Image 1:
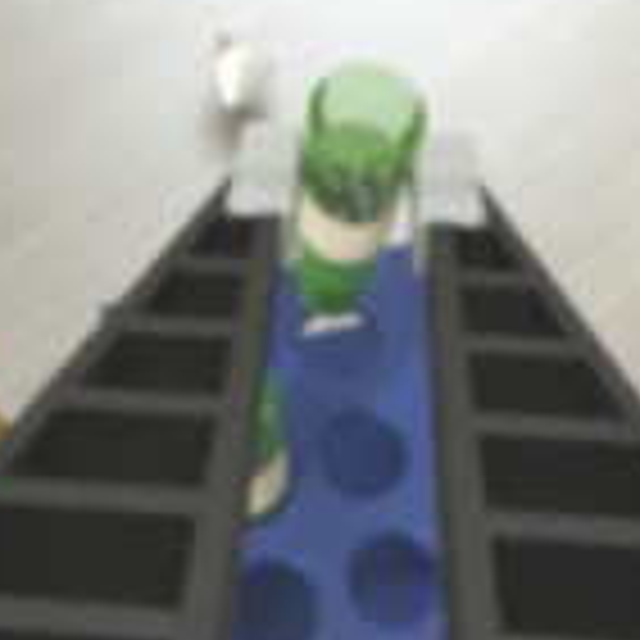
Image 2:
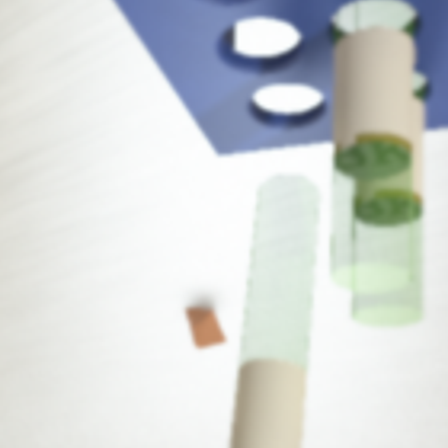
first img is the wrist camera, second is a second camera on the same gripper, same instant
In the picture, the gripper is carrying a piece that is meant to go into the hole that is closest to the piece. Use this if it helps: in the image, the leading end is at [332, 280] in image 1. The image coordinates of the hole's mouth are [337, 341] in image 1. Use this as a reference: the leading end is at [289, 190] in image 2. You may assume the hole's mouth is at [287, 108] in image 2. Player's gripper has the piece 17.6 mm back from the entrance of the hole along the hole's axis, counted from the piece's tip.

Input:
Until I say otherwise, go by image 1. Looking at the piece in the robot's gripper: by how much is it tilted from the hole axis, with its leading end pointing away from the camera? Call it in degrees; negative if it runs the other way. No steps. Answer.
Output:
+10
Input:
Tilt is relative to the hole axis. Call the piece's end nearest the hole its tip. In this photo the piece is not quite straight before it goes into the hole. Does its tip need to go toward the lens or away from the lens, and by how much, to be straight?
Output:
Toward the lens, 10°
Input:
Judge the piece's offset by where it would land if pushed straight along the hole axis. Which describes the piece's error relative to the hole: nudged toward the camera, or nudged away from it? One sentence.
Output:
It's nudged away from the camera.
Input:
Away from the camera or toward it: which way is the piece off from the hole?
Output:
away
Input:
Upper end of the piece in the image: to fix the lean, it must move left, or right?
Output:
left
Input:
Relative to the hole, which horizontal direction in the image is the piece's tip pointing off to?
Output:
Left
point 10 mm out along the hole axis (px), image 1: [337, 324]
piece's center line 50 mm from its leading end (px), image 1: [346, 211]
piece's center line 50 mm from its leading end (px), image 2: [271, 384]
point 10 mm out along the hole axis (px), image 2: [285, 147]
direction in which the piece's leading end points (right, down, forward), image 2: [0.12, -0.92, 0.37]
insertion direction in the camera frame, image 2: [0.05, -0.98, 0.20]
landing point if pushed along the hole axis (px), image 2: [291, 122]
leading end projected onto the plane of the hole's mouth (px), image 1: [332, 313]
